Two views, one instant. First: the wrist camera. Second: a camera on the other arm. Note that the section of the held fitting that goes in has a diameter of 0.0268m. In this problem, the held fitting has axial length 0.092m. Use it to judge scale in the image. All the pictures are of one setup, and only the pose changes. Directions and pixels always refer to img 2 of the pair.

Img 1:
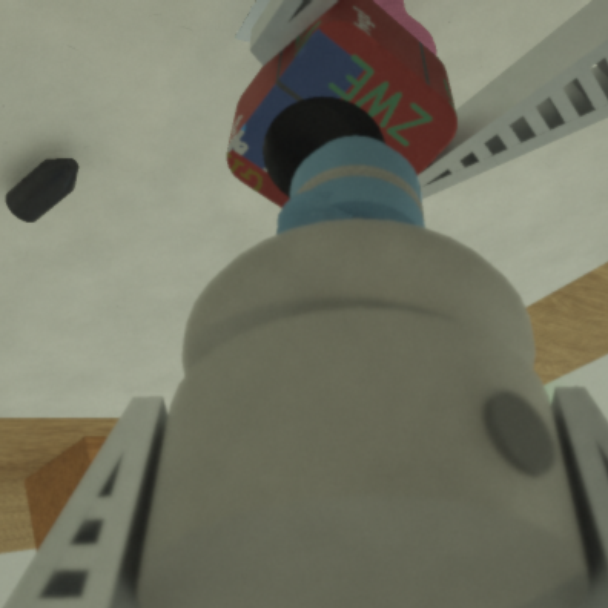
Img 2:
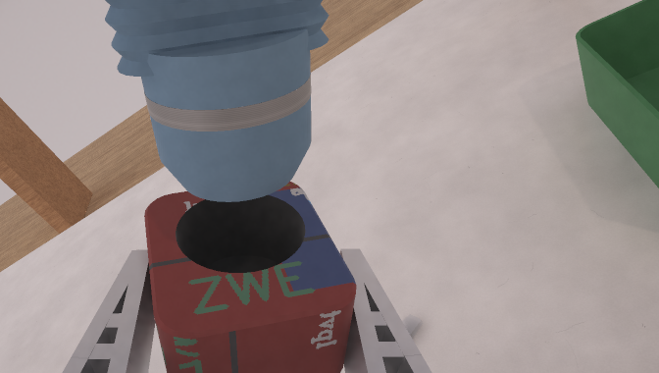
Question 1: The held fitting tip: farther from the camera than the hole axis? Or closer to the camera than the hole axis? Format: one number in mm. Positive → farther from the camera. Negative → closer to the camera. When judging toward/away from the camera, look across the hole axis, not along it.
-9

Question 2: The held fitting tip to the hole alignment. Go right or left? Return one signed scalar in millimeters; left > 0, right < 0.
0

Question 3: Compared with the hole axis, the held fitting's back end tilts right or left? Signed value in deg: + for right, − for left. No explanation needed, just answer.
-4

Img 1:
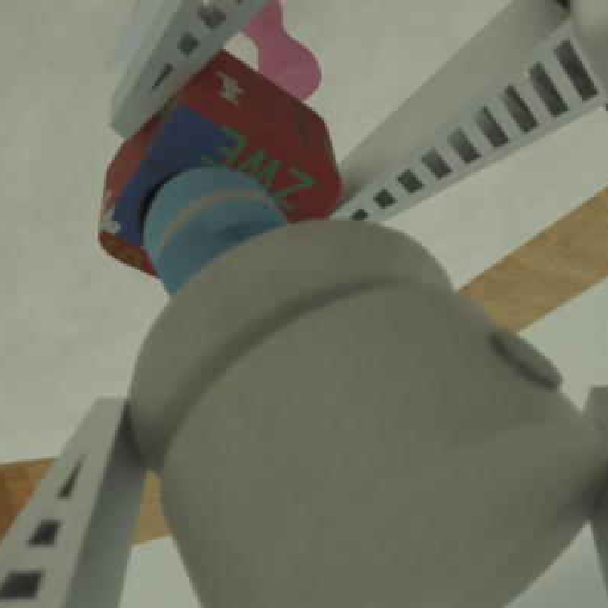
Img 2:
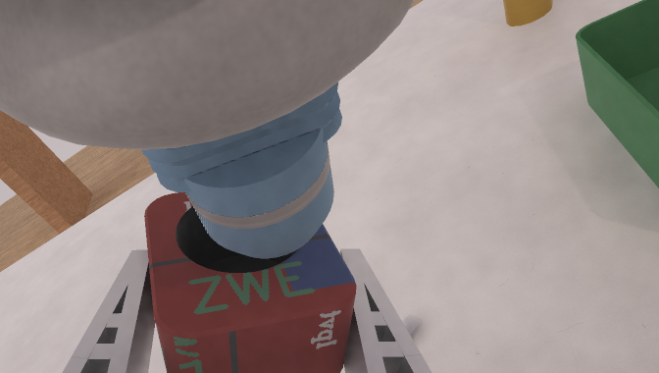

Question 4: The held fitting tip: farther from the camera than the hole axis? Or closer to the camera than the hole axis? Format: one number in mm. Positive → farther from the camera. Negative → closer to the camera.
-5

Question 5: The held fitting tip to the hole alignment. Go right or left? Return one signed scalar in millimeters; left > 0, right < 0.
7

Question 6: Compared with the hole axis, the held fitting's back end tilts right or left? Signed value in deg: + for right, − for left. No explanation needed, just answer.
-12
